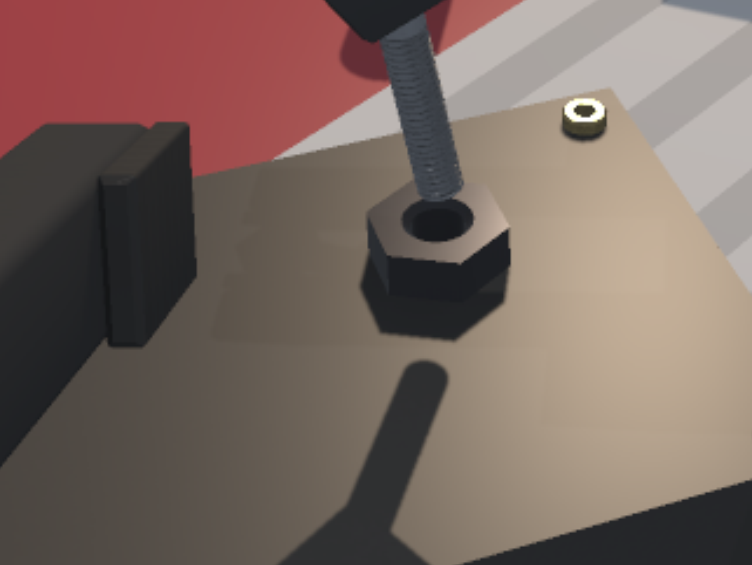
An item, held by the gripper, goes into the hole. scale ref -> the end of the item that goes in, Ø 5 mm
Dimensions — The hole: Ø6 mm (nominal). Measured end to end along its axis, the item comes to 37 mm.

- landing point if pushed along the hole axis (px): [443, 242]
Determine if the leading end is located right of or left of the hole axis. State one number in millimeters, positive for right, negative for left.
+0.5
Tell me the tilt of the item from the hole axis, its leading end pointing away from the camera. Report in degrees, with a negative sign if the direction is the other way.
-2
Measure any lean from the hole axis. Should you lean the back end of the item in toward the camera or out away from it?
toward
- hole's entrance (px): [437, 219]
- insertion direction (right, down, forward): [-0.04, 0.82, 0.57]
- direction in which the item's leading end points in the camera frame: [0.13, 0.82, 0.55]
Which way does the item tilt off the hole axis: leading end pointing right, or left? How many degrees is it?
9° right
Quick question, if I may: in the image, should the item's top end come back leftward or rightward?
It should come back 9° rightward.
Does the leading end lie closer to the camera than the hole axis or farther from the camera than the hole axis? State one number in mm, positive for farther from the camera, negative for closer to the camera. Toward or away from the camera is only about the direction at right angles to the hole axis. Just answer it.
-4.0
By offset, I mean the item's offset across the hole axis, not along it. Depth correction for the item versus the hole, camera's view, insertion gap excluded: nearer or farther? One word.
farther
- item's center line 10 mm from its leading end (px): [421, 109]
